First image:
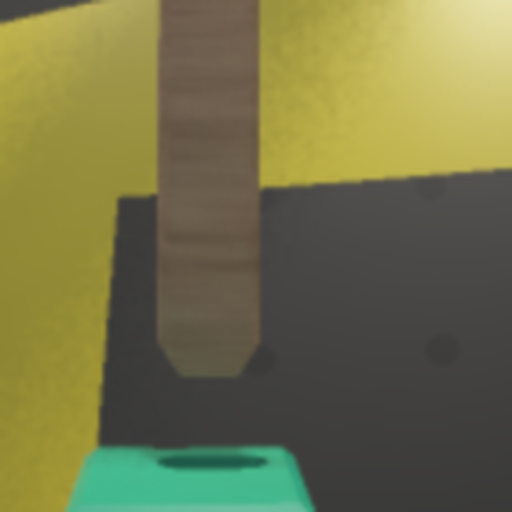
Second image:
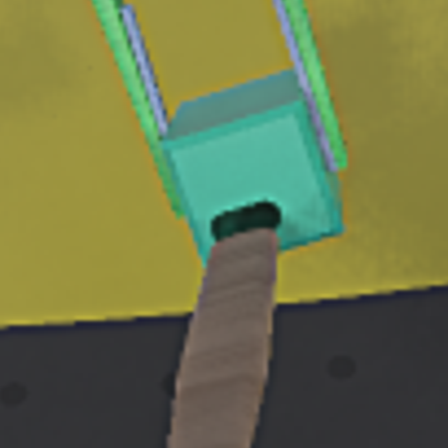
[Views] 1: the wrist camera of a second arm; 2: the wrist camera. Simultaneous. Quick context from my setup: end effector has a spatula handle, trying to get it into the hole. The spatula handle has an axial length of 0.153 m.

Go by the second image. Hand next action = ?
It's lined up and straight, so slide it straight in.
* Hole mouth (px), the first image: [213, 462]
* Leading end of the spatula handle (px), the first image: [209, 374]
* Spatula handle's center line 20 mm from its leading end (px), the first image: [209, 207]
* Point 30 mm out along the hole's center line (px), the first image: [212, 215]
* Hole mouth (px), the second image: [245, 222]
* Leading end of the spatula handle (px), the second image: [245, 241]
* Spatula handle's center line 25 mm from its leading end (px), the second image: [236, 291]
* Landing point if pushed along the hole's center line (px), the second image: [248, 222]
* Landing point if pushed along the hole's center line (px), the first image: [209, 462]
